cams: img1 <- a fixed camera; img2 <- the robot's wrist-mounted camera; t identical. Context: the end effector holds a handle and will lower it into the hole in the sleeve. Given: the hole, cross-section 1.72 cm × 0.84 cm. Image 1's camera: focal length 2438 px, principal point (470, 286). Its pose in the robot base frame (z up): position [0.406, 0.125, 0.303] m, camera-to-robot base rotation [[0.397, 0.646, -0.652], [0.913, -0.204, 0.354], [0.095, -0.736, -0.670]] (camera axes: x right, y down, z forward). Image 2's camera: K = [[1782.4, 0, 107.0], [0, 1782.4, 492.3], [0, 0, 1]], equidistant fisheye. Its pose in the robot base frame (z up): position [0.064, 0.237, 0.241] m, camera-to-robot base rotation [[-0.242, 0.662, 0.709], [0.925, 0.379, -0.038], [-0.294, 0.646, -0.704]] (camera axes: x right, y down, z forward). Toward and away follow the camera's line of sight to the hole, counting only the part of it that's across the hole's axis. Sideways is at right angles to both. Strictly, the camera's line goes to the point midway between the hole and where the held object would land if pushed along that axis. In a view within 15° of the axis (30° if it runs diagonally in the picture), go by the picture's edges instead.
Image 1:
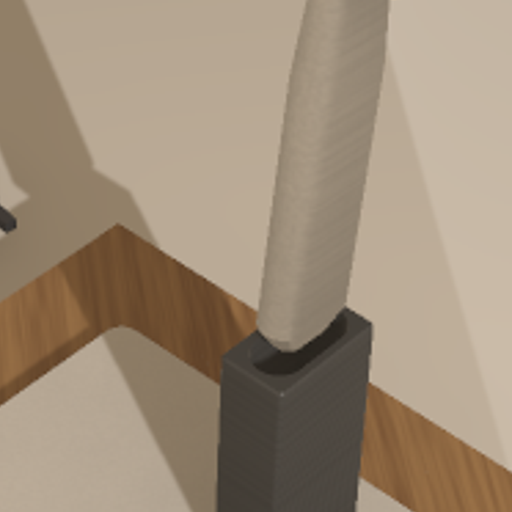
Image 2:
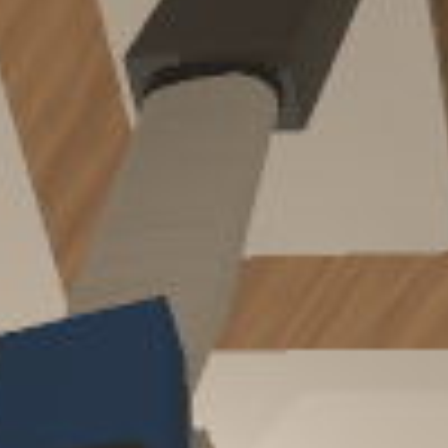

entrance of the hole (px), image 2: (213, 93)
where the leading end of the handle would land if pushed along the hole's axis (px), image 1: (298, 336)

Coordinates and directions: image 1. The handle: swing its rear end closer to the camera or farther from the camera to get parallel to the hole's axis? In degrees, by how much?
closer, 5 degrees

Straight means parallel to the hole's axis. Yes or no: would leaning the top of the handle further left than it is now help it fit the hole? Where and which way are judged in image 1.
yes

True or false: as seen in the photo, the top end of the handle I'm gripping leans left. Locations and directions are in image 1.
False
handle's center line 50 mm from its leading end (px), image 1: (342, 34)
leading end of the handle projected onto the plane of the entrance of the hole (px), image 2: (215, 91)
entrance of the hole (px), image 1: (298, 339)
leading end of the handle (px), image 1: (298, 333)
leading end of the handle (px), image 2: (214, 93)
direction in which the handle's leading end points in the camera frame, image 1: [-0.16, 0.79, 0.60]
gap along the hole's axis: 0.7 mm
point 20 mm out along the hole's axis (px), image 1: (305, 233)
